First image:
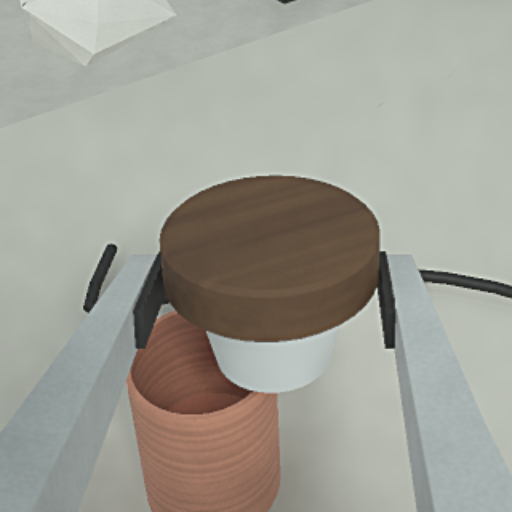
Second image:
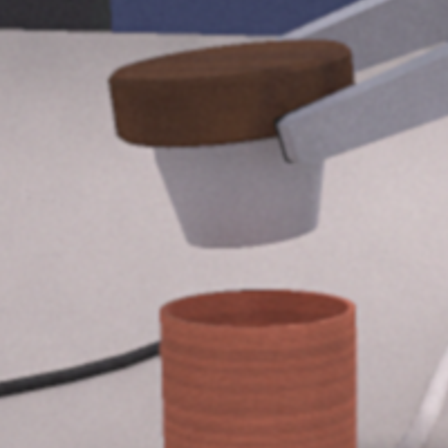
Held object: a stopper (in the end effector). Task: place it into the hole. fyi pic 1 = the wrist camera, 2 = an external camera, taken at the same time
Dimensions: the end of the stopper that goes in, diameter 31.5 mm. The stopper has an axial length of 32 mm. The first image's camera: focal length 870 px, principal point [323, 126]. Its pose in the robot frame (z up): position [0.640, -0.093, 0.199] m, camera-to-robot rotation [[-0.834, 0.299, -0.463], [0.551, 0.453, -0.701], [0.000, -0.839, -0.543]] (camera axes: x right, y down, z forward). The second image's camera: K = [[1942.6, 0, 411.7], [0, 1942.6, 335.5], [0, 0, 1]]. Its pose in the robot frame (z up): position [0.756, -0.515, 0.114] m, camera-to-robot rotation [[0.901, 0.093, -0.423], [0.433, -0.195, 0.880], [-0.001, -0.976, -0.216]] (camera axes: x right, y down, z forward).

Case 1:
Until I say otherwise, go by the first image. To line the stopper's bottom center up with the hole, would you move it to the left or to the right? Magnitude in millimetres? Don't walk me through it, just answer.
16 mm left
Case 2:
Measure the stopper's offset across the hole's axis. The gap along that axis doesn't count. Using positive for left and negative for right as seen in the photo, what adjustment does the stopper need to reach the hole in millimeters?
+16 mm
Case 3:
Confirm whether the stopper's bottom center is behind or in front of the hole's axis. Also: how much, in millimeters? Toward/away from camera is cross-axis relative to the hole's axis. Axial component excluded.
10 mm in front
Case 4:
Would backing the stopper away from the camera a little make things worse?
No
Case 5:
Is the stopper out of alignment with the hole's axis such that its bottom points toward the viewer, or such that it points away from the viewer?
toward
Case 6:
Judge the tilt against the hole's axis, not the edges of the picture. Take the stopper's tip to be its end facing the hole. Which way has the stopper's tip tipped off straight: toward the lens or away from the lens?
Toward the lens, by 7°.
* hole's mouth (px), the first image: [200, 357]
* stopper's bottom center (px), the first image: [274, 352]
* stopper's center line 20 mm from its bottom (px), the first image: [271, 276]
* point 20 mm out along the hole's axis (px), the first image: [193, 294]
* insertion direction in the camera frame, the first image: [0.00, 0.84, 0.54]
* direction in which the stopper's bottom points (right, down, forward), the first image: [0.00, 0.90, 0.44]
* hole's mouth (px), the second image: [258, 307]
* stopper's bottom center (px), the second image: [252, 232]
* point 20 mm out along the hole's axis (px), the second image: [256, 195]
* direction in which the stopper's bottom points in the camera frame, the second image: [0.11, 0.96, 0.27]
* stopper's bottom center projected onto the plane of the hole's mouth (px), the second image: [253, 286]
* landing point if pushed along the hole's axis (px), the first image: [275, 384]
